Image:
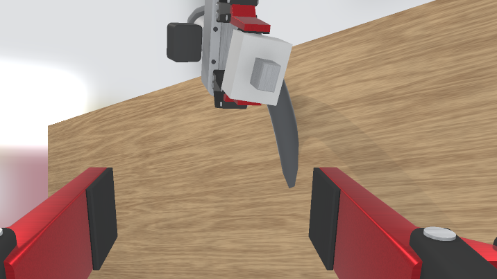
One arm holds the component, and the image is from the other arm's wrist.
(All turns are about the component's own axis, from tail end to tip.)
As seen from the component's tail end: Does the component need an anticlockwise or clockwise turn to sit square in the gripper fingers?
clockwise
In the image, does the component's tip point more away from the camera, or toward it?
toward
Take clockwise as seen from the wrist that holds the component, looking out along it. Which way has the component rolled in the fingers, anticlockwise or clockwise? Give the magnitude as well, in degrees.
8 degrees anticlockwise
